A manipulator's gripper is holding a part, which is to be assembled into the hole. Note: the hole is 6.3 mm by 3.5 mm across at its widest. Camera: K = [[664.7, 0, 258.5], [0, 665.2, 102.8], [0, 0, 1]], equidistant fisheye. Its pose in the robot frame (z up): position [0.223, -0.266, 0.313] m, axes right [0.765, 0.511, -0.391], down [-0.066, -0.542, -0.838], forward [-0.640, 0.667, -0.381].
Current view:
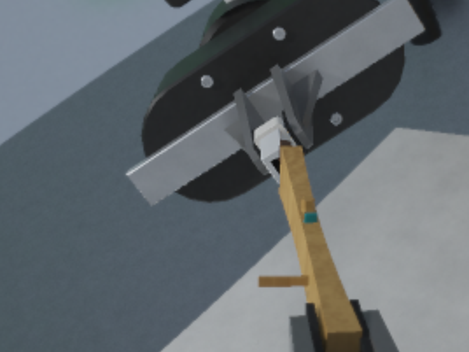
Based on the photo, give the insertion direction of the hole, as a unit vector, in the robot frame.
[-0.62, 0.78, -0.12]
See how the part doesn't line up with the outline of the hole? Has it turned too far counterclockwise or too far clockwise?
clockwise
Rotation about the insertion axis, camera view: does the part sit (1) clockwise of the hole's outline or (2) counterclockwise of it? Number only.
1
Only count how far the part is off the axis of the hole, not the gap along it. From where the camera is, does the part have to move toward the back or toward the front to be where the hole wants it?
back
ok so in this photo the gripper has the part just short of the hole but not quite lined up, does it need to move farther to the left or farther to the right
farther to the left
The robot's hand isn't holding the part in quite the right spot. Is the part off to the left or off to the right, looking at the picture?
It's off to the right.
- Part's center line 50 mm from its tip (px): (307, 236)
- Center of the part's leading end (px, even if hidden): (284, 147)
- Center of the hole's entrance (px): (280, 166)
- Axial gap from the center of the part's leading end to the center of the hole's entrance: 11 mm
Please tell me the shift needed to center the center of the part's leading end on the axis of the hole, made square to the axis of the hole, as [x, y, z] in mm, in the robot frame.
[-2.5, -3.4, -8.7]
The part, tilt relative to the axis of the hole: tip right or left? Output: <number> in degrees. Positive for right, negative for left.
-2
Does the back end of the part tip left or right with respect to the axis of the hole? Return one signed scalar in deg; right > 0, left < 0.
+2
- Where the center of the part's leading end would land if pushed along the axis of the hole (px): (282, 134)
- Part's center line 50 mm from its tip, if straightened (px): (299, 233)
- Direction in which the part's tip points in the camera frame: [-0.06, -0.29, 0.95]
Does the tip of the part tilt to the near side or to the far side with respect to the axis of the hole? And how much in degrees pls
Near side, 1°
